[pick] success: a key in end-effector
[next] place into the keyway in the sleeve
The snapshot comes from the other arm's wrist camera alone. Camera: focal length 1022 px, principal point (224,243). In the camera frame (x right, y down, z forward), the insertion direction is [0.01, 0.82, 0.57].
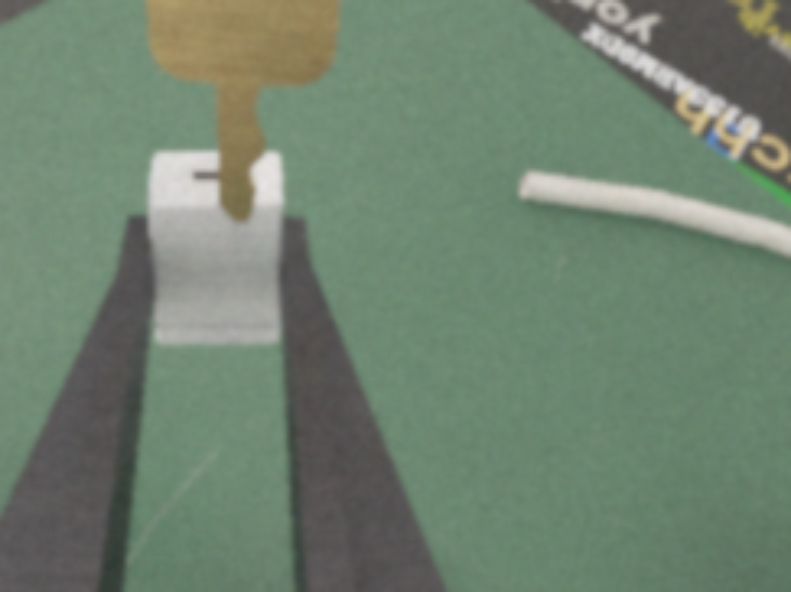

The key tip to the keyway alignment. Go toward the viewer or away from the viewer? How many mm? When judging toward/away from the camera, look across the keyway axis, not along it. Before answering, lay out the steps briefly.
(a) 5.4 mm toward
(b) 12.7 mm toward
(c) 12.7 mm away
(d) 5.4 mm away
Tip at (241,218), keyway at (216,176)
Gap along the axis ≈ 0.1 mm
Pushed straight in, it lands at (241,219)
Its miss has a component of 43.7 px toward the viewer
Scale that way ≈ 3.43 px/mm
Offset = 43.7 / 3.43 = 12.7 mm
Answer: c
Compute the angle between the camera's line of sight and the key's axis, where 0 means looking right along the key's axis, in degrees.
57
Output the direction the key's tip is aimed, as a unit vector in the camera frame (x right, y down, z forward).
[0.01, 0.82, 0.57]
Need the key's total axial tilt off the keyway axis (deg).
0
